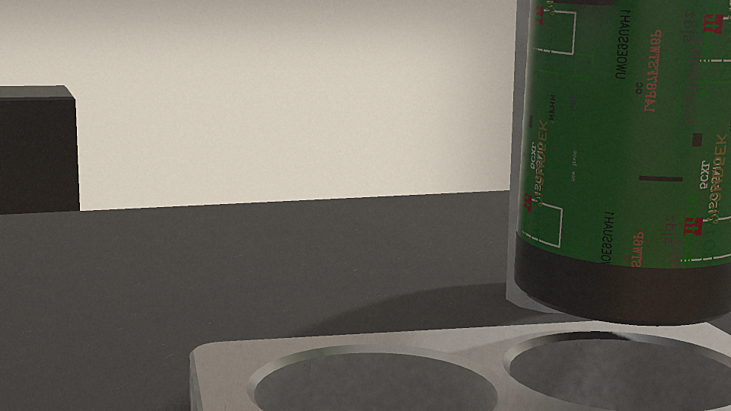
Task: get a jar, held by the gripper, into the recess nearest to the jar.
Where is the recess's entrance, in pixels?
[625, 367]
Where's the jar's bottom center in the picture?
[624, 291]
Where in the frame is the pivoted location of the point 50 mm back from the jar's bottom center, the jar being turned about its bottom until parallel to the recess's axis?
[634, 117]
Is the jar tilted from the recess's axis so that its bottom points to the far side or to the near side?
far side
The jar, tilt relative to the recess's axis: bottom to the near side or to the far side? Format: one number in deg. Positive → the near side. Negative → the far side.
-2
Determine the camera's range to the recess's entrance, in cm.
31.0 cm
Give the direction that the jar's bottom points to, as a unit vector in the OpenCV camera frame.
[-0.03, 0.97, 0.23]
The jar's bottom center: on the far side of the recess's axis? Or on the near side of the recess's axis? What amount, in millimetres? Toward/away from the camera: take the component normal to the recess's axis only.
far side, 8 mm
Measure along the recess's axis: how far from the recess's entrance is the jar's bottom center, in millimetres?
20 mm
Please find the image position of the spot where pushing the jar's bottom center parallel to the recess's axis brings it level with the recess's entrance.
[621, 358]
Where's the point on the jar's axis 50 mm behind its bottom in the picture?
[639, 118]
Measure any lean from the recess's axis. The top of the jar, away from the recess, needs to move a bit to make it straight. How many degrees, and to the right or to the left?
2° to the left
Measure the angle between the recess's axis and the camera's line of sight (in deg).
72 deg
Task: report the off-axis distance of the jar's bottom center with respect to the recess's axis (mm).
8 mm
